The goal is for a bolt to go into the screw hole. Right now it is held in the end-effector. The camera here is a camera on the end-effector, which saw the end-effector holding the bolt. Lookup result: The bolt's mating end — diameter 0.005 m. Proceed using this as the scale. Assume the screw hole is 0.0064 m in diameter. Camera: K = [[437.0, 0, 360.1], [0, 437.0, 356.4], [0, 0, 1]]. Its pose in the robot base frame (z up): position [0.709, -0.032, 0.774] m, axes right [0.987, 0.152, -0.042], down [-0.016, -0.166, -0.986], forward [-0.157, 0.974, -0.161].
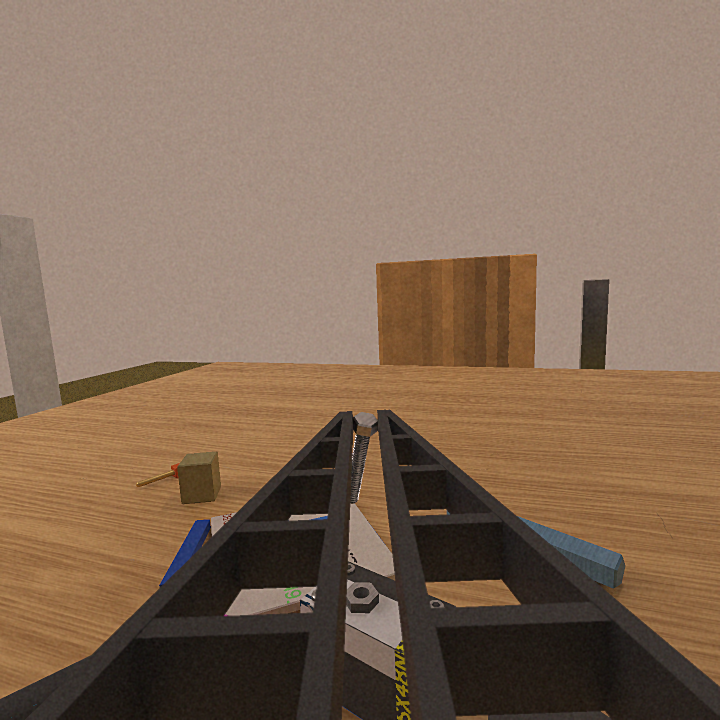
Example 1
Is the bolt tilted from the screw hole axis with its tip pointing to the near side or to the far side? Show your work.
If it were straight, the bolt would be seen about 63° from end-on
It's seen about 45° from end-on
Its tail end leans 63 - 45 = 18° to the near side, so its tip points to the far side
Answer: far side
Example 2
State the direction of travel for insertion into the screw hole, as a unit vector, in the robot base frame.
[0.00, 0.00, -1.00]
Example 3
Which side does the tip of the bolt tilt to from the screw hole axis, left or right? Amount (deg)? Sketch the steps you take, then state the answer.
Tip at x=351, y=499
30 mm back along its center line: x=363, y=432
If it were straight, that would be at x=347, y=419
The difference has a component of 15.2 px right
At about 2.94 px/mm, that's 15.2 / 2.94 = 5.2 mm
Its tail end leans asin(5.2 / 30) = 10° that way, so its tip points left
Answer: 10 deg left
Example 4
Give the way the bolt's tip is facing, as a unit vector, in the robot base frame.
[-0.23, 0.27, -0.94]
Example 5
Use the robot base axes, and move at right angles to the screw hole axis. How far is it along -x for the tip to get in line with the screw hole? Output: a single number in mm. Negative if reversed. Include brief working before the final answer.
Move right ≈ 2.0 mm, along [0.98, 0.19, 0.00]
Move to the far side ≈ 4.9 mm, along [-0.19, 0.98, 0.00]
x: 2.0 × 0.98 + 4.9 × -0.19 = 1.0 mm
Answer: -1.0
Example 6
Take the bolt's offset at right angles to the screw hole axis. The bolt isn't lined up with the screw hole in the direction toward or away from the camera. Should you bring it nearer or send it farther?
Farther
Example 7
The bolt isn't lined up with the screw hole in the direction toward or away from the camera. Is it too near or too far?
Too near
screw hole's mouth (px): x=361, y=592
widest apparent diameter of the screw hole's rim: 16 px
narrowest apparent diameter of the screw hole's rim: 11 px
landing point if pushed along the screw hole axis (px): x=356, y=601
